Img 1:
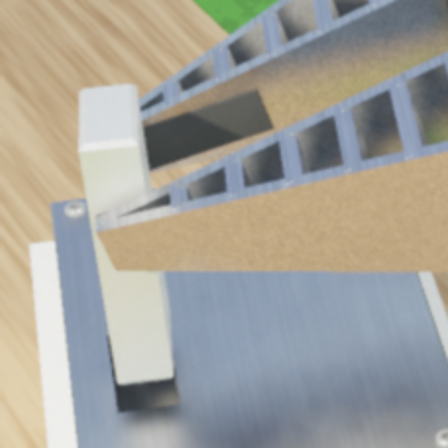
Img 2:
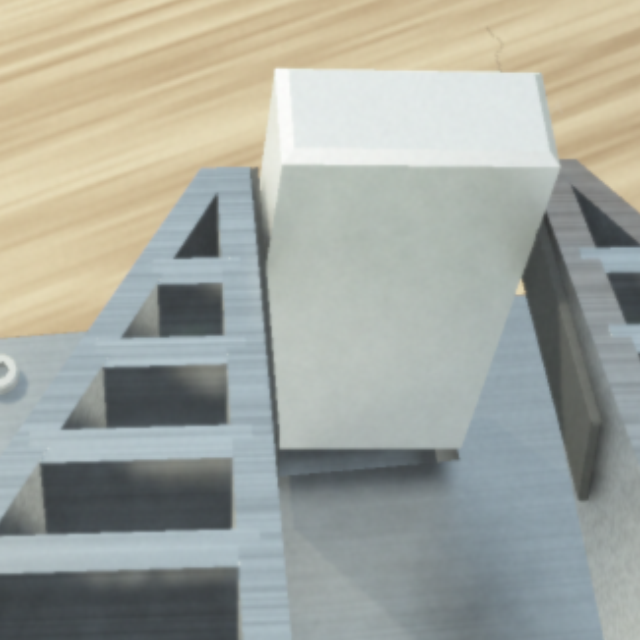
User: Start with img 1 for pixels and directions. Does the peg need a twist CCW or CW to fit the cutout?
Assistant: It needs a 4° twist CCW.
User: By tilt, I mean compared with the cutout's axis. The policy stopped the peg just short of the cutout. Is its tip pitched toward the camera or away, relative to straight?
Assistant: Its tip is pitched toward the camera.
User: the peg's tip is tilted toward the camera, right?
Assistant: yes
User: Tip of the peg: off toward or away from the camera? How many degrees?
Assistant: Toward, 4°
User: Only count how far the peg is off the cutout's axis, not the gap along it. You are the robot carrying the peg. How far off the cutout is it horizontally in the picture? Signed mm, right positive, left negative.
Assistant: +0.9 mm
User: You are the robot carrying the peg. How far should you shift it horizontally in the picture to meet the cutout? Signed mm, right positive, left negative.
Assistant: -0.9 mm
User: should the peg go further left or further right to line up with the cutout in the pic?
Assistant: further left
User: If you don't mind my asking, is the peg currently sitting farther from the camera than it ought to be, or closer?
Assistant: farther
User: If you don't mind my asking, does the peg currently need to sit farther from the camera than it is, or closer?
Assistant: closer
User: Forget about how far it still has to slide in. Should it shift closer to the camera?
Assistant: Yes
